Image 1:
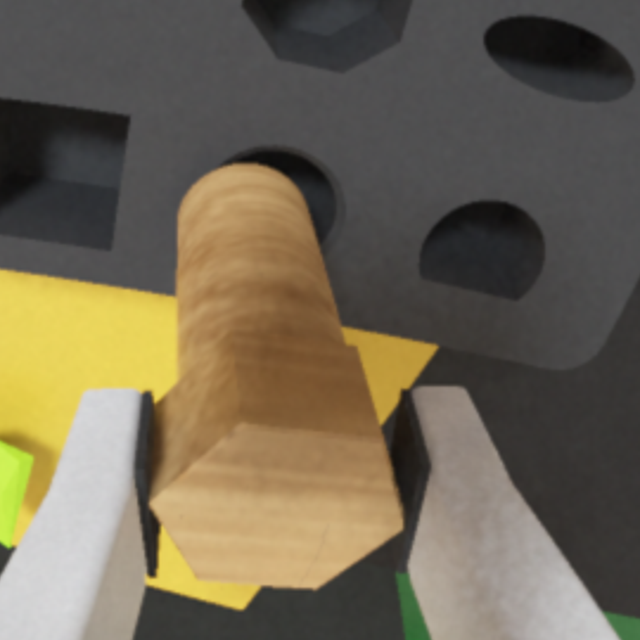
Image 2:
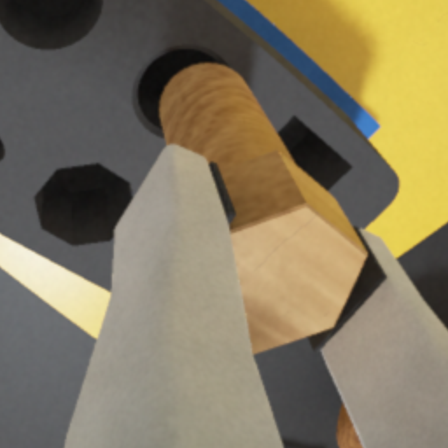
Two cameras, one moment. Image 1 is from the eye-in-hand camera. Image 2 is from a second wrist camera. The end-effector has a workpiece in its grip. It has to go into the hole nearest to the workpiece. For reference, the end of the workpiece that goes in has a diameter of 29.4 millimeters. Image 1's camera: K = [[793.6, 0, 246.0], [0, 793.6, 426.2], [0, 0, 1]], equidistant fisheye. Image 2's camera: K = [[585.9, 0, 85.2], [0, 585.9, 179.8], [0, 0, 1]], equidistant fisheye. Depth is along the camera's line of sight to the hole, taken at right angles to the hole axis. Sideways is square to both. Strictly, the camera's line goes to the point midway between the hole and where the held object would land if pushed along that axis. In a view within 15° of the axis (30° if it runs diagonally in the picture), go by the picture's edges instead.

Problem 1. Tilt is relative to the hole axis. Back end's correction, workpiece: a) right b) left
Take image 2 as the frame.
a
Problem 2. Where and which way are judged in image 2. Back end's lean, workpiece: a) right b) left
b
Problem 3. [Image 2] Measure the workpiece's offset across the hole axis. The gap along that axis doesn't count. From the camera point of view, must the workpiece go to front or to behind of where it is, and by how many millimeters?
To front, 5 mm
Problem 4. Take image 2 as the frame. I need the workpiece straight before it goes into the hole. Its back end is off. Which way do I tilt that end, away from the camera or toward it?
Away from the camera.
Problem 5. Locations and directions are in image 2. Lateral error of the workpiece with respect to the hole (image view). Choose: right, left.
Right
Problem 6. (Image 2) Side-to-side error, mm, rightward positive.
5 mm
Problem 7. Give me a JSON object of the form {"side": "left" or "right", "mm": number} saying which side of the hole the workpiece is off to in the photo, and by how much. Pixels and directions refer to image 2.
{"side": "right", "mm": 5}
